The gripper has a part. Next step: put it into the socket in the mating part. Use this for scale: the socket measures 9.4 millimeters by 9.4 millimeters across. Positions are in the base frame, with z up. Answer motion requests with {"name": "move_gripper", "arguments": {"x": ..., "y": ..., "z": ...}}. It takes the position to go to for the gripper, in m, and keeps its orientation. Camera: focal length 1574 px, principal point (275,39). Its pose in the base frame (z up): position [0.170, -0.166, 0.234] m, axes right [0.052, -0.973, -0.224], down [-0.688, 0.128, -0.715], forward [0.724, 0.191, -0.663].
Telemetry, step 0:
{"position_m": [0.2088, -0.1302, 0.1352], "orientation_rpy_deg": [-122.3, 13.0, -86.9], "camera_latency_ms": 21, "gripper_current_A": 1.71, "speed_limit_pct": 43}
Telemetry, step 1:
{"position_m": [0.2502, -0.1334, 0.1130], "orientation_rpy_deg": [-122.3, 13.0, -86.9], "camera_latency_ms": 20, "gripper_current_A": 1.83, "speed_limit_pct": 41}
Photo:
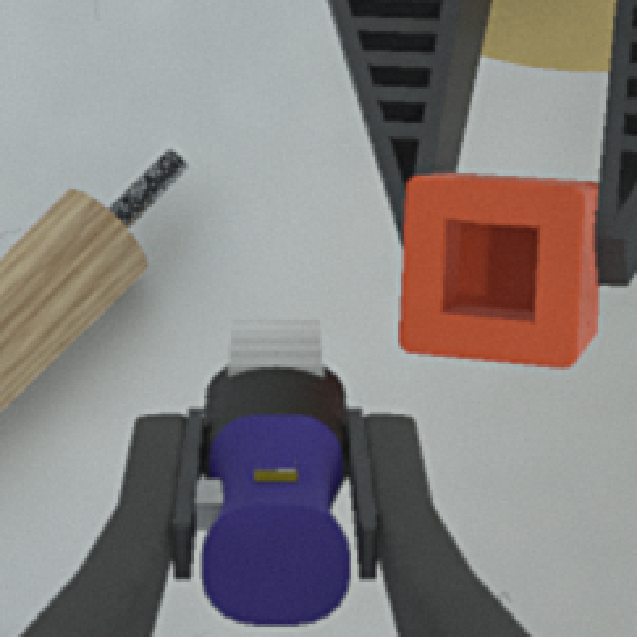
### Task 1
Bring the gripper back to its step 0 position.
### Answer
{"name": "move_gripper", "arguments": {"x": 0.2088, "y": -0.1302, "z": 0.1352}}
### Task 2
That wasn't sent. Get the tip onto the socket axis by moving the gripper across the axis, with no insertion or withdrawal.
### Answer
{"name": "move_gripper", "arguments": {"x": 0.2540, "y": -0.1560, "z": 0.1189}}
